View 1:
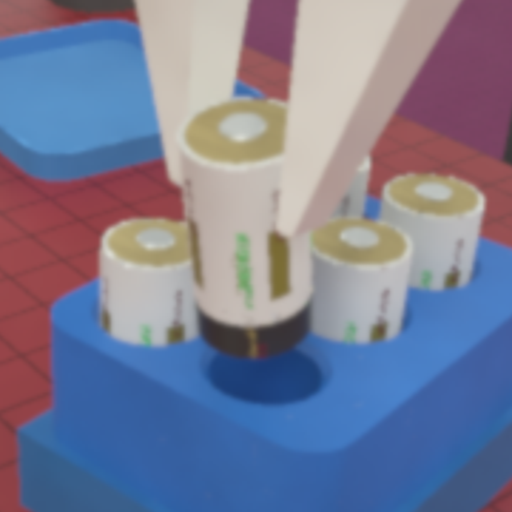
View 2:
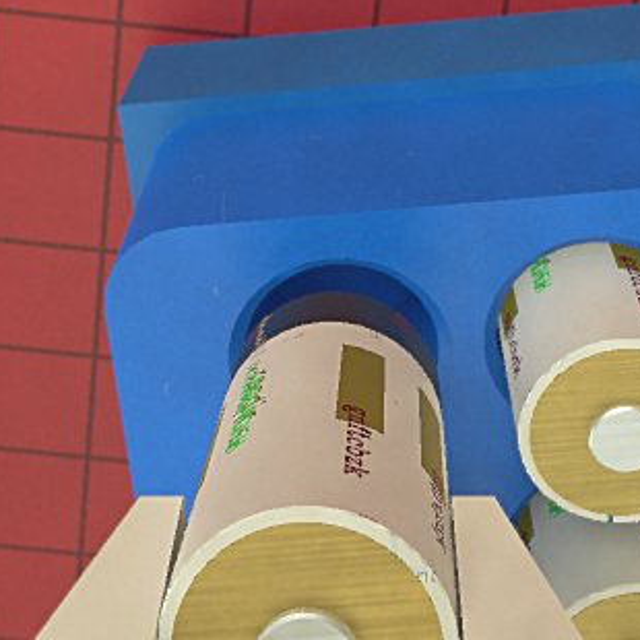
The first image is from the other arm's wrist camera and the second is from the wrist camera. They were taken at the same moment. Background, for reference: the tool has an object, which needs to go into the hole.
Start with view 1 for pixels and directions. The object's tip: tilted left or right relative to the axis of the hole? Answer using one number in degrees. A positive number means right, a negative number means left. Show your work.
Tip at (254, 321)
50 mm back along its center line: (242, 130)
If it were straight, that would be at (272, 112)
The difference has a component of 27.2 px left
At about 5.01 px/mm, that's 27.2 / 5.01 = 5.4 mm
Its tail end leans asin(5.4 / 50) = 6° that way, so its tip points right
So: 6
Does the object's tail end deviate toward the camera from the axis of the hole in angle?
Yes
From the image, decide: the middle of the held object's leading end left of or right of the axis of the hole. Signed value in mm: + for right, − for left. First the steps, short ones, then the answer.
Tip at (254, 321), hole at (265, 366)
Gap along the axis ≈ 14.9 mm
Pushed straight in, it lands at (250, 375)
Its miss has a component of 14.7 px left
Scale that way ≈ 4.32 px/mm
Offset = 14.7 / 4.32 = 3.4 mm
So: -3.4
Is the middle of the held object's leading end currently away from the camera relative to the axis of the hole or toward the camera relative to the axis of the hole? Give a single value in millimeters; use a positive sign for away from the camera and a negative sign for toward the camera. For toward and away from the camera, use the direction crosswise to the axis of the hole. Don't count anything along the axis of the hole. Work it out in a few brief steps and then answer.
View 1: tip at (254, 321), hole at (265, 366)
View 2: tip at (335, 392), hole at (341, 359)
Let g be the gap along the axis, d the offset away from view 1's camera, and s the offset to the right in view 1
s ≈ -3.4 mm
In view 1 it looks 9.8 mm out along the axis: 0.83 g + 0.56 d = 9.8
In view 2 it looks -0.5 mm across the axis (right is positive): 0.67 d - 0.74 s = -0.5
Solving: g = 14.8 mm, d = -4.5 mm
So: -4.5
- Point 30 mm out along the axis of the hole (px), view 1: (275, 253)
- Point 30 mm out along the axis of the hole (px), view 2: (335, 518)
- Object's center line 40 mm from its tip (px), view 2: (314, 585)
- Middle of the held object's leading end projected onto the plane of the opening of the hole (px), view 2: (338, 323)
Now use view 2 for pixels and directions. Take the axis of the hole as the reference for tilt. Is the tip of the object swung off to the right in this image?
Yes.
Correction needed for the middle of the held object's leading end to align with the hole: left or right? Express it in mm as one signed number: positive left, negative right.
-0.6
